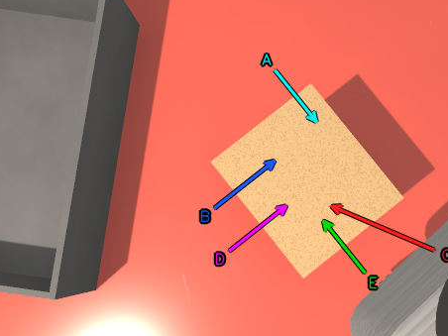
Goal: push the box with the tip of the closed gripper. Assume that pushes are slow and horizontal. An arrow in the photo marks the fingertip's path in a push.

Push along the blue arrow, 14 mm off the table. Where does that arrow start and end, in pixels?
From (215, 207) to (273, 161)

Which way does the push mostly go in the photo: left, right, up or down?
right

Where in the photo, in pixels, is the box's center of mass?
(303, 188)

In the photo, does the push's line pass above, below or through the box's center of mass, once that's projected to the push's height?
Above it

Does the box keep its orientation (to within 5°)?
No.
